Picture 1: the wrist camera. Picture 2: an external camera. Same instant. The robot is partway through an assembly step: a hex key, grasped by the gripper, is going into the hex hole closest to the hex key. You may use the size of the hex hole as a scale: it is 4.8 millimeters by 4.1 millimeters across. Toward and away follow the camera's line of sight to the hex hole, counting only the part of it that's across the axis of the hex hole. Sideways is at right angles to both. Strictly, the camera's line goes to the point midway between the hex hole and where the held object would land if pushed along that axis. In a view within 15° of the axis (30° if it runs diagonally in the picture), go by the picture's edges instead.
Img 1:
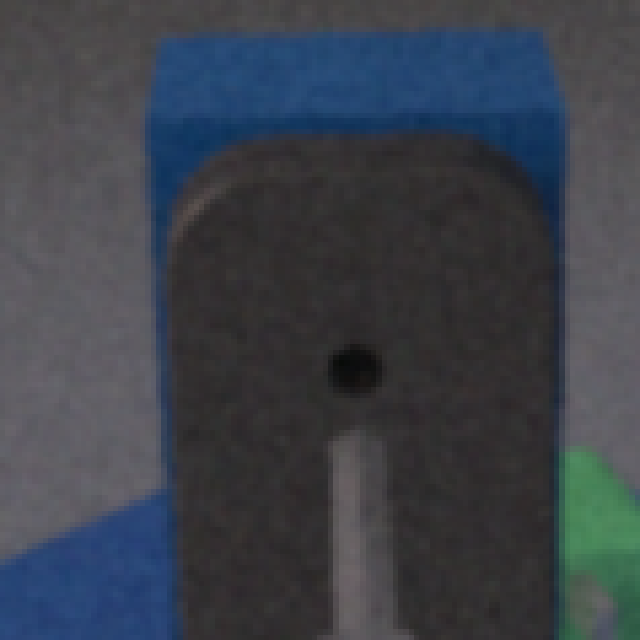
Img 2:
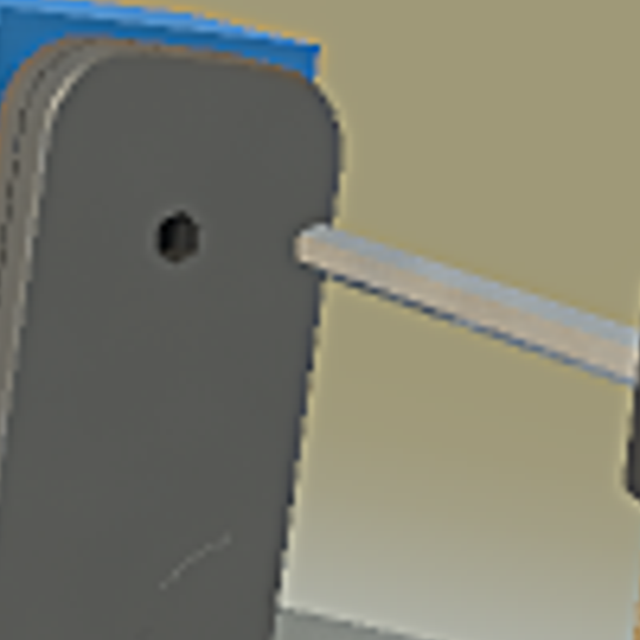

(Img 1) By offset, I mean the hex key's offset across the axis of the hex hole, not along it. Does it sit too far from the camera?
No.
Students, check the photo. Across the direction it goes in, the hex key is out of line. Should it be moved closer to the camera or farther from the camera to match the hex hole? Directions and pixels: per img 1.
Farther
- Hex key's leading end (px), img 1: [358, 453]
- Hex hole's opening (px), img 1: [354, 370]
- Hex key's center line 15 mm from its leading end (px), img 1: [362, 551]
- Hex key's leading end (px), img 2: [315, 247]
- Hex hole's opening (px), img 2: [177, 238]
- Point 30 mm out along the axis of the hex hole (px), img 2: [358, 304]
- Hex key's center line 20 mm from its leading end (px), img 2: [449, 294]
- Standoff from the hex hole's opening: 0.023 m
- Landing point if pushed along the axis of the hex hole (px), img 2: [182, 201]
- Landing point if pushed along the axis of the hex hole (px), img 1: [353, 331]
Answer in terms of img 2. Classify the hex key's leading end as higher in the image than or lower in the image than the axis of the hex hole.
Higher
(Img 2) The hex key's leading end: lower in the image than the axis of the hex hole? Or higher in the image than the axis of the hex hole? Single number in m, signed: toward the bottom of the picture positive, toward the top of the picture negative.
-0.003
